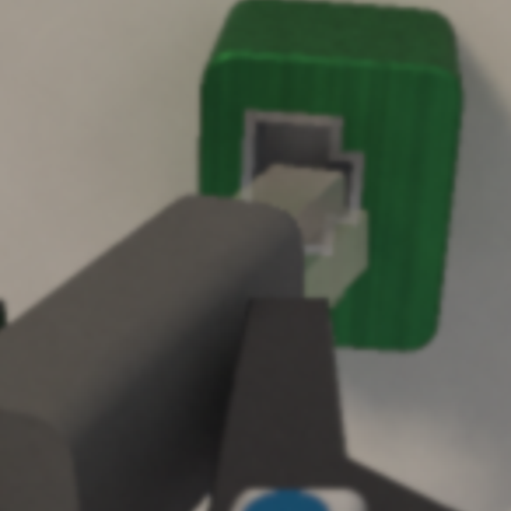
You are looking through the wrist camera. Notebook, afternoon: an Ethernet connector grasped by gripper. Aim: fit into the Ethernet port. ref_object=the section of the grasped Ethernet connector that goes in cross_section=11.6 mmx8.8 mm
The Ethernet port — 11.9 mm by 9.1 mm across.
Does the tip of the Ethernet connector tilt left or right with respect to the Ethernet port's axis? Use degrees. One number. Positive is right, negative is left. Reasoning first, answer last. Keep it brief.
Tip at x=311, y=229
30 mm back along its center line: x=150, y=377
If it were straight, that would be at x=287, y=403
The difference has a component of 140.9 px left
At about 14.05 px/mm, that's 140.9 / 14.05 = 10.0 mm
Its back end leans asin(10.0 / 30) = 19° that way, so its tip points right
Final answer: 19

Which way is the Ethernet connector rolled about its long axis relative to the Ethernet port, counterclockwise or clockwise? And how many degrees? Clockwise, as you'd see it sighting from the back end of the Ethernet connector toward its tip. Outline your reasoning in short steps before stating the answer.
Across its tip, its midline runs from x=266, y=222 to x=357, y=235
Matched to the Ethernet port, that would run from x=266, y=219 to x=357, y=239
So it's rolled about 5° counterclockwise
Final answer: Counterclockwise, 5°

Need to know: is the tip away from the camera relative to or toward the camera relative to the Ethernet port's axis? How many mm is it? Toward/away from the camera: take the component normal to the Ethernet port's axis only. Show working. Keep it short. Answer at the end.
Tip at x=311, y=229, Ethernet port at x=289, y=184
Gap along the axis ≈ 5.0 mm
Pushed straight in, it lands at x=314, y=207
Its miss has a component of 19.0 px away from the camera
Scale that way ≈ 9.99 px/mm
Offset = 19.0 / 9.99 = 1.9 mm
Final answer: Away, 1.9 mm
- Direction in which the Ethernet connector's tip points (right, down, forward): [0.33, -0.44, 0.83]
